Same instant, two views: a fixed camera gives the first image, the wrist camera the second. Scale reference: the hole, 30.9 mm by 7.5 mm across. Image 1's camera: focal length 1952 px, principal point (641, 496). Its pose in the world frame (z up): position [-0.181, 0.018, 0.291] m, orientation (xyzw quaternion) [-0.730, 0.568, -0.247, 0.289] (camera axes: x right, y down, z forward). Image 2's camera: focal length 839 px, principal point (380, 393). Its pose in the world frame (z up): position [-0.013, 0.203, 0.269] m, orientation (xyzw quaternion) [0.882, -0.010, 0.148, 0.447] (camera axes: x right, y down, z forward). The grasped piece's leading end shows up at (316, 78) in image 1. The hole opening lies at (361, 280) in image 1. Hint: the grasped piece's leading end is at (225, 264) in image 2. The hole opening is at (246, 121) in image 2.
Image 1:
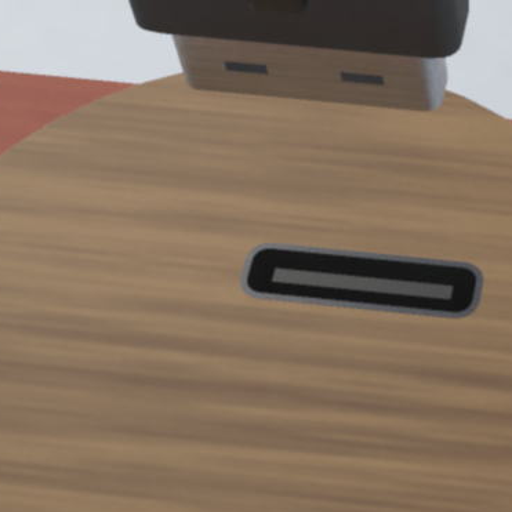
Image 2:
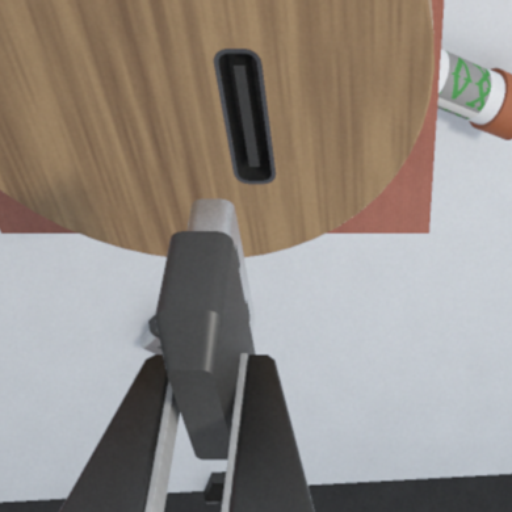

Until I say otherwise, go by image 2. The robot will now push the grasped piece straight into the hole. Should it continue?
Yes. It's lined up and straight, so push it straight in.
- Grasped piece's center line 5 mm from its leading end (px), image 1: (310, 49)
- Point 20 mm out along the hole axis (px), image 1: (341, 188)
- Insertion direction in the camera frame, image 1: [0.00, 0.49, 0.87]
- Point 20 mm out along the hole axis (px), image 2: (237, 187)
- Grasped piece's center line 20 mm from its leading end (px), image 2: (212, 353)
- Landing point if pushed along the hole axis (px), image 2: (246, 120)
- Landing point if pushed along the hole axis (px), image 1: (360, 280)
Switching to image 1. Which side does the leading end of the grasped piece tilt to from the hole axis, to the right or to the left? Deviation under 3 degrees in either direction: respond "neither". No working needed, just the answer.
neither
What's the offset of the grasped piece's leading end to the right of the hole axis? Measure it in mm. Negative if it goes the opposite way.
-0.1
